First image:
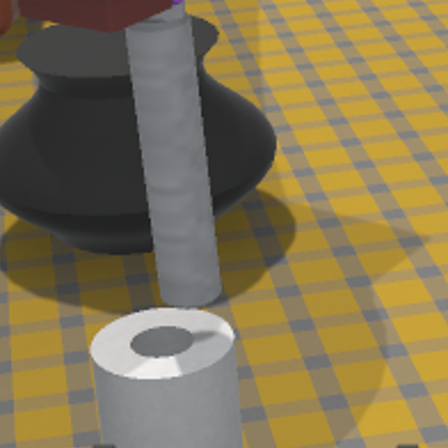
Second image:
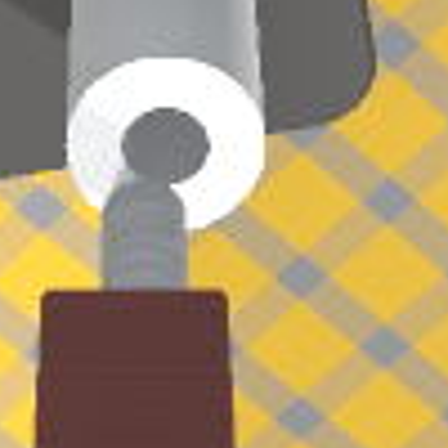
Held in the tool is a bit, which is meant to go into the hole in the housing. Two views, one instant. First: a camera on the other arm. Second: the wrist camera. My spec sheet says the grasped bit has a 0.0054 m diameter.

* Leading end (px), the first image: [191, 297]
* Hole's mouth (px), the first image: [162, 341]
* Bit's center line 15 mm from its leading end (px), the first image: [172, 140]
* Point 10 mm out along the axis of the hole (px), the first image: [151, 238]
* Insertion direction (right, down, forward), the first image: [0.07, 0.91, 0.40]
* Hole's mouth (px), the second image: [165, 146]
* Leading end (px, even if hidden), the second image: [143, 213]
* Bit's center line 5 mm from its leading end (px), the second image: [144, 251]
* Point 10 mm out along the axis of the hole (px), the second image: [167, 226]
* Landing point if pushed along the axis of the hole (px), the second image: [143, 186]
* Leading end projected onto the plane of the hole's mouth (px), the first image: [194, 331]

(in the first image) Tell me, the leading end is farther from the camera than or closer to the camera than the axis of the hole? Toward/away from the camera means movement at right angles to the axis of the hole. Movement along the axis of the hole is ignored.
Farther

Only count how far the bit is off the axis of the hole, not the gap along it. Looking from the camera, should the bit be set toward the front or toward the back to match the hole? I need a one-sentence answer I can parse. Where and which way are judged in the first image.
It should be set toward the front.

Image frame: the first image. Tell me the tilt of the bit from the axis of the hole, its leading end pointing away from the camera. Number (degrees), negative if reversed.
1.4

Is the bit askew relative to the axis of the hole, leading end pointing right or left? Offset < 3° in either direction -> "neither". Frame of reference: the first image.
neither

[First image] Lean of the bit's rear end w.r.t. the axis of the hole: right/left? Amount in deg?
1.4° left
